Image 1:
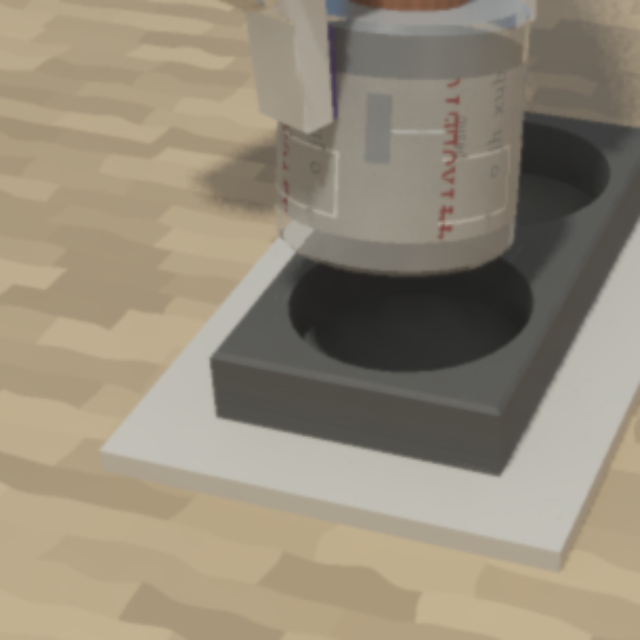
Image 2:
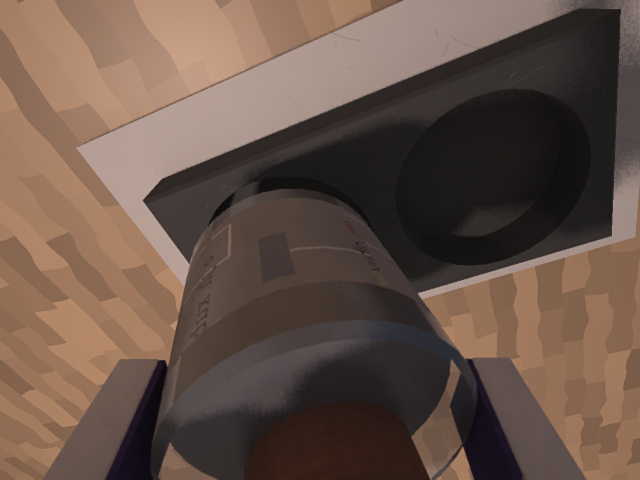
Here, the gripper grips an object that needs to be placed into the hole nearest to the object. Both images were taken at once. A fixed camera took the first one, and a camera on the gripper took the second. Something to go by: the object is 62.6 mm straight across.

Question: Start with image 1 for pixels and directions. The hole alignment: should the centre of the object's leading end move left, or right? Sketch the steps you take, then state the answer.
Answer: Leading end at (394, 235), hole at (410, 301)
Gap along the axis ≈ 18.4 mm
Pushed straight in, it lands at (397, 294)
Its miss has a component of 13.6 px left
Scale that way ≈ 3.73 px/mm
Offset = 13.6 / 3.73 = 3.6 mm
Answer: Right
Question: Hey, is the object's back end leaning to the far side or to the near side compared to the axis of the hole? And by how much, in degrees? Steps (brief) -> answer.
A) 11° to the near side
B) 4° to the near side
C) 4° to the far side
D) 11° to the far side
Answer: If it were straight, the object would be seen about 59° from end-on
It's seen about 70° from end-on
Its back end leans 70 - 59 = 11° to the far side, so its leading end points to the near side
Answer: D
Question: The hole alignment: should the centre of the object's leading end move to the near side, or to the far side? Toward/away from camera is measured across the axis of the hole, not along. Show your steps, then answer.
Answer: Image 1: leading end at (394, 235), hole at (410, 301)
Image 2: leading end at (288, 275), hole at (291, 256)
Let g be the gap along the axis, d the offset away from image 1's camera, and s the offset to the right in image 1
s ≈ -3.6 mm
In image 1 it looks 17.4 mm out along the axis: 0.84 g + 0.54 d = 17.4
In image 2 it looks 6.4 mm out along the axis: 0.58 g - 0.63 d + 0.51 s = 6.4
Solving: g = 18.3 mm, d = 3.8 mm
Answer: Near side
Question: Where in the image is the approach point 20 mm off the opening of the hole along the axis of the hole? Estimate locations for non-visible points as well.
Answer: (408, 237)
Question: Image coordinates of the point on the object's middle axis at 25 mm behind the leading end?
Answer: (398, 144)
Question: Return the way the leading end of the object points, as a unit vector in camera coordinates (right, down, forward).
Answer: [-0.05, 0.91, 0.41]
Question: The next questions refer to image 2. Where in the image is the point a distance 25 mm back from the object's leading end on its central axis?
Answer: (299, 324)
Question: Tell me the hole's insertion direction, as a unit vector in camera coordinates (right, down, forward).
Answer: [-0.01, -0.54, 0.84]
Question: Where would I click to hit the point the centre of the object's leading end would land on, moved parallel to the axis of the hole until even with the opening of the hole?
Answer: (291, 245)
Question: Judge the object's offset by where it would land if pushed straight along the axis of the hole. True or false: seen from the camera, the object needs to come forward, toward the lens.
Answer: False
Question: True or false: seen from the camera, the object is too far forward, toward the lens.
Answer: True
